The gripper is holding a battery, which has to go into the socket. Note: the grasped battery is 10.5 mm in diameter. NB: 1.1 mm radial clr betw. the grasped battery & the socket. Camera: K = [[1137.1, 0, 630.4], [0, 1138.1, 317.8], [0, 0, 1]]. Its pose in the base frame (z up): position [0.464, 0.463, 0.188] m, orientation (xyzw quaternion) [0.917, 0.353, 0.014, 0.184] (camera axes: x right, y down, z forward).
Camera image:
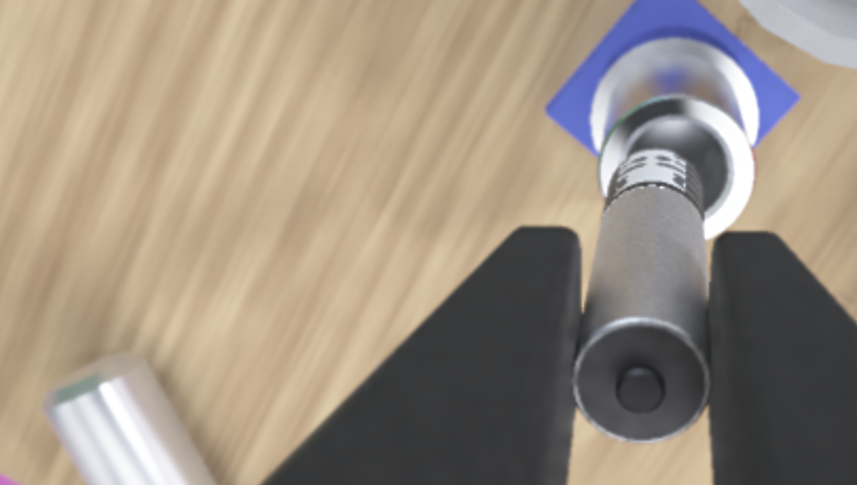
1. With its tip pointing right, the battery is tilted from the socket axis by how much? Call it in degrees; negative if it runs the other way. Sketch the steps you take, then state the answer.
Tip at [655, 195]
30 mm back along its center line: [646, 307]
If it were straight, that would be at [654, 308]
The difference has a component of 7.7 px left
At about 11.82 px/mm, that's 7.7 / 11.82 = 0.7 mm
Its rear end leans asin(0.7 / 30) = 1° that way, so its tip points right
Final answer: 1
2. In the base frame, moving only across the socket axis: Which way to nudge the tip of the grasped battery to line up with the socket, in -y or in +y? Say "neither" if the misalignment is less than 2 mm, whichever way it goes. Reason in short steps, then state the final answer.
Move right ≈ 2.5 mm, along [0.73, 0.68, -0.08]
Move away from the camera ≈ 2.0 mm, along [0.67, -0.73, -0.07]
y: 2.5 × 0.68 + 2.0 × -0.73 = 0.2 mm
Final answer: neither
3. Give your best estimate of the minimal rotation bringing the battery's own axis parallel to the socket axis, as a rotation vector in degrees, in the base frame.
[-1, 1, 0]
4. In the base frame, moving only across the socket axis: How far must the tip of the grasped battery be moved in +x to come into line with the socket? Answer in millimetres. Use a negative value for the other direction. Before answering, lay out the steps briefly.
Move right ≈ 2.5 mm, along [0.73, 0.68, -0.08]
Move away from the camera ≈ 2.0 mm, along [0.67, -0.73, -0.07]
x: 2.5 × 0.73 + 2.0 × 0.67 = 3.2 mm
Final answer: 3.2
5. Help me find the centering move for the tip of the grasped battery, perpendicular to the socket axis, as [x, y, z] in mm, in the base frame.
[3.2, 0.2, -0.3]
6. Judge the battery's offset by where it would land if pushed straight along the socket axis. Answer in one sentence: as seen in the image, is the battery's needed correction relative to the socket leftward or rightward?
Its needed correction is rightward.
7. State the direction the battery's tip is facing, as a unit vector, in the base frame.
[-0.09, 0.01, -1.00]
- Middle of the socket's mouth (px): [676, 173]
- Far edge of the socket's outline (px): [677, 222]
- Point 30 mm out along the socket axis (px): [681, 266]
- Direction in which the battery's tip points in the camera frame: [0.04, -0.41, 0.91]
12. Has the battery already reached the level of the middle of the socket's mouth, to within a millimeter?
No
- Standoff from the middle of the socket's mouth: 14.3 mm
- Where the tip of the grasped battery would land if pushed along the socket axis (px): [655, 158]
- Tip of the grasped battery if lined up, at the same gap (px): [678, 212]
